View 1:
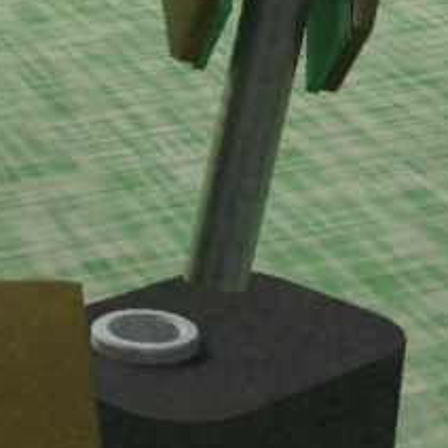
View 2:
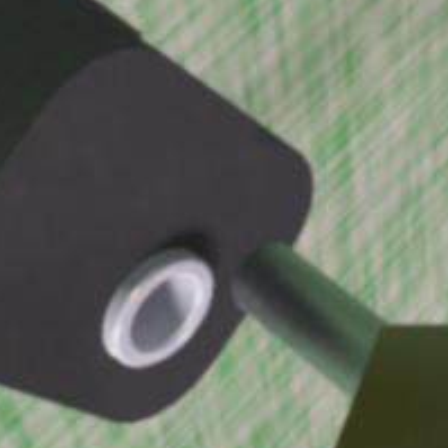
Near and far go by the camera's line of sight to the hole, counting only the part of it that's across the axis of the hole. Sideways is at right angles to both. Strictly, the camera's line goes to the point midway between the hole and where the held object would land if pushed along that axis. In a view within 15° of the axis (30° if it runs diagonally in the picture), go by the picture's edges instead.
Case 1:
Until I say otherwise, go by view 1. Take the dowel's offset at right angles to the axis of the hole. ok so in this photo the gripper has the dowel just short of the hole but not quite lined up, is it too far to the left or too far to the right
too far to the right
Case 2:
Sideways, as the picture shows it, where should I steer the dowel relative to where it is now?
Further left
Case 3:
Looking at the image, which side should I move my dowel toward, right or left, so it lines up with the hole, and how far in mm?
Left, 8.2 mm
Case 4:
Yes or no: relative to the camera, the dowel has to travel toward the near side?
No
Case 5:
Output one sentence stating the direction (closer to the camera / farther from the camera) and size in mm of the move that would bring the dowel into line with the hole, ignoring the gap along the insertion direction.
Move it 5.0 mm farther from the camera.
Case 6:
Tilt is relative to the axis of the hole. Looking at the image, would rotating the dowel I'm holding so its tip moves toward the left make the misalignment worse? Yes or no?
Yes
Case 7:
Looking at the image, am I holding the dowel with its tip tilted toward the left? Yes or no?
Yes
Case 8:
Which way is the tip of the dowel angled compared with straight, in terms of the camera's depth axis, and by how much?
Toward the camera, 11°
